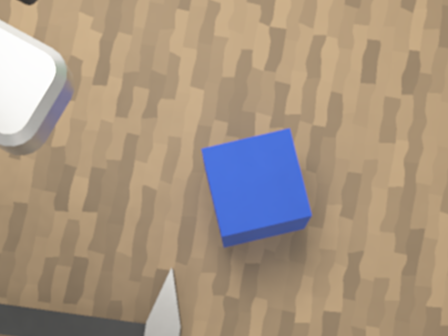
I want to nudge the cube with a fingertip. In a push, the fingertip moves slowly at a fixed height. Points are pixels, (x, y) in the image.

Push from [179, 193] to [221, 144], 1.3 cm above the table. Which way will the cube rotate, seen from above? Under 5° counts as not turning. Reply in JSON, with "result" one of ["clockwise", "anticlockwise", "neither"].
{"result": "clockwise"}
